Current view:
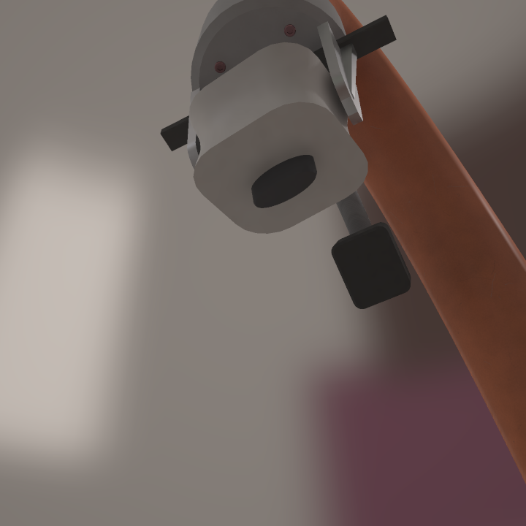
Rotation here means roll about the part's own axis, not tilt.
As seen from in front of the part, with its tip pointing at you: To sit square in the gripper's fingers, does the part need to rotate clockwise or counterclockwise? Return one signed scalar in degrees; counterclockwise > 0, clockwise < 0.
-7.6

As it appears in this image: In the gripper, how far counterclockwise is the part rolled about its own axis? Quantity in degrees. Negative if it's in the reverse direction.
7.6

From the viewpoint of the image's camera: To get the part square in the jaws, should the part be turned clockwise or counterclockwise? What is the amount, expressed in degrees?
7.6° clockwise

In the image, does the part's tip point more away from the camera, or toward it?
toward

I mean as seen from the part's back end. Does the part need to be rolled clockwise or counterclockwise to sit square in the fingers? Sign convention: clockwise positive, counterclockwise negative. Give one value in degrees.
-7.6
